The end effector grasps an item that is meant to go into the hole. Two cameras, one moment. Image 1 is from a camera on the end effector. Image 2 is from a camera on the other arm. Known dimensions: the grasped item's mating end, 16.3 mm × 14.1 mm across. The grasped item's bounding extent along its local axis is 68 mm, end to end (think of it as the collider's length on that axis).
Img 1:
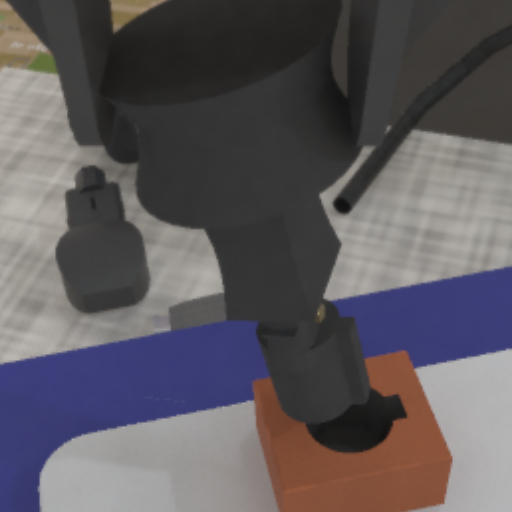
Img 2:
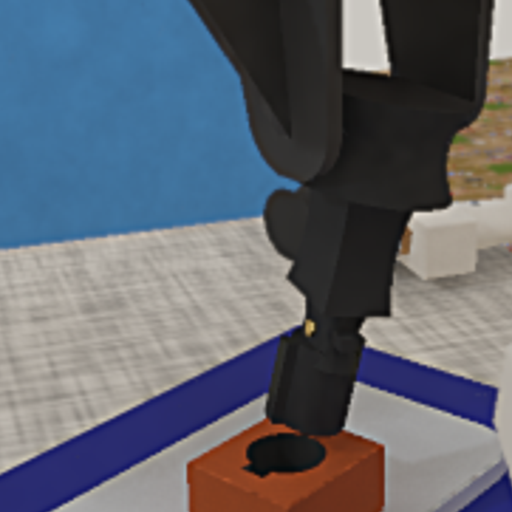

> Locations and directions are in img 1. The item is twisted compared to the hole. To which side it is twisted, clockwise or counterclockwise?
Clockwise
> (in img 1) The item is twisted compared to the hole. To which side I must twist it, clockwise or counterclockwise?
Counterclockwise
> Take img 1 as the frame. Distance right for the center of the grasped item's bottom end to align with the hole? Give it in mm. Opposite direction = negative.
5.5
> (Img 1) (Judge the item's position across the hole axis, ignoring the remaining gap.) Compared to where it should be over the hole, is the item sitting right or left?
left
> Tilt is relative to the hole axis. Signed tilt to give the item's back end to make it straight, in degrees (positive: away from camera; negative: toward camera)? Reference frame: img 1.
-5°
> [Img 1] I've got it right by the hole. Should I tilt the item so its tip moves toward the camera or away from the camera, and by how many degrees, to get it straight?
Tip away from the camera, 5°
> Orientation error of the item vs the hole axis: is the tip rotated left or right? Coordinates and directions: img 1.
right
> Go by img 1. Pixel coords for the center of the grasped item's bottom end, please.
[318, 395]
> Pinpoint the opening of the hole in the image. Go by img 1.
[348, 416]
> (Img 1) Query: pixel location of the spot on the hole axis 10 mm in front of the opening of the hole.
[350, 381]
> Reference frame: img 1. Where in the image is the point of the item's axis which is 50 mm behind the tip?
[248, 153]
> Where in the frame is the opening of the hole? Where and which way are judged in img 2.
[286, 452]
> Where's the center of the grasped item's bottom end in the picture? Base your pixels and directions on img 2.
[309, 420]
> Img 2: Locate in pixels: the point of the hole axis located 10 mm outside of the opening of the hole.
[285, 407]
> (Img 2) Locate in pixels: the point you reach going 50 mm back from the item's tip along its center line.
[363, 180]
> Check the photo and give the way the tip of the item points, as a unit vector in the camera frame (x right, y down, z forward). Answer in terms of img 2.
[-0.18, 0.95, 0.27]
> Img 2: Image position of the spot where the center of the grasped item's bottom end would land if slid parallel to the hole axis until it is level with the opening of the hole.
[309, 445]
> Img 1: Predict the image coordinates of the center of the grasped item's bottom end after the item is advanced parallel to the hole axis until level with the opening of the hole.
[318, 414]
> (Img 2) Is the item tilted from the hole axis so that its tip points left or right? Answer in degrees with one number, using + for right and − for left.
-13
